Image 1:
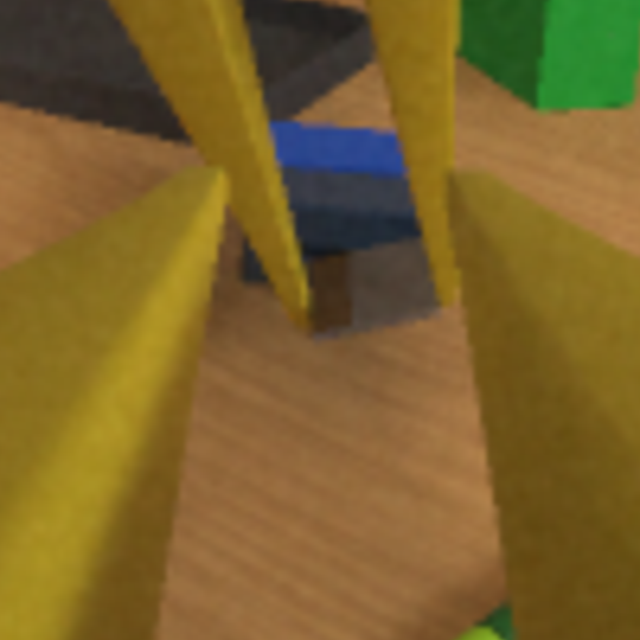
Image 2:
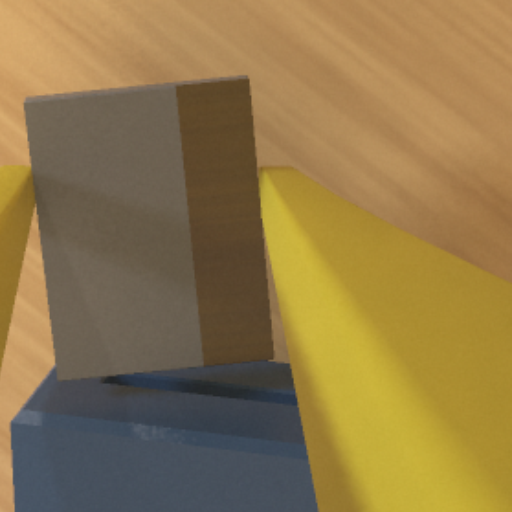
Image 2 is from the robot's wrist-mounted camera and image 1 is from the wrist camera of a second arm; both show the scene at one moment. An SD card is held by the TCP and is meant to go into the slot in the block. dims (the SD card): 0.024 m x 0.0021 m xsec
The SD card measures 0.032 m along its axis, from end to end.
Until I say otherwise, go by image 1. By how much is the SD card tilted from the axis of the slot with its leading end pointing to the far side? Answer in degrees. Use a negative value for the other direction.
0
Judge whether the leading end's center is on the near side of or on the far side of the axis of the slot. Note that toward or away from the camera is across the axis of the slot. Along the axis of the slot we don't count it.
Near side
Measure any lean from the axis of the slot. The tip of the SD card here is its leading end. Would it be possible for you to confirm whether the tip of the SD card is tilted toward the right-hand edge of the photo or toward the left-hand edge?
It is tilted toward the left-hand edge.
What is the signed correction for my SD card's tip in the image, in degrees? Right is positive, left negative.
5°
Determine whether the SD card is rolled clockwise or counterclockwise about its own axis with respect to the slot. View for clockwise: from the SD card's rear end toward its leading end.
Counterclockwise
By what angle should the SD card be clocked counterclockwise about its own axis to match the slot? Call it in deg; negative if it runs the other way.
-17
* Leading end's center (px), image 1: [368, 253]
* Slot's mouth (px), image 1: [347, 255]
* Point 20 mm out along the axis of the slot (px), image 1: [341, 297]
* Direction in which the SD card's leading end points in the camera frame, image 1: [-0.05, -0.26, 0.96]
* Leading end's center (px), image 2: [166, 367]
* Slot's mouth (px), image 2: [209, 388]
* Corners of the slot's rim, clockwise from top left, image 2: [109, 371], [319, 395], [315, 406], [102, 381]
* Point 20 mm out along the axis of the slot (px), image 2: [206, 220]
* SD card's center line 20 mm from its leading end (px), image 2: [147, 195]
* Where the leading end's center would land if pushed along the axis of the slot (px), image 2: [166, 394]
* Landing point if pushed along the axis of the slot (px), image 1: [369, 246]
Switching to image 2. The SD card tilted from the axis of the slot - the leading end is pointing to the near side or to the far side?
Near side
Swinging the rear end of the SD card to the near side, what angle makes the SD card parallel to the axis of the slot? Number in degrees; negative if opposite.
2
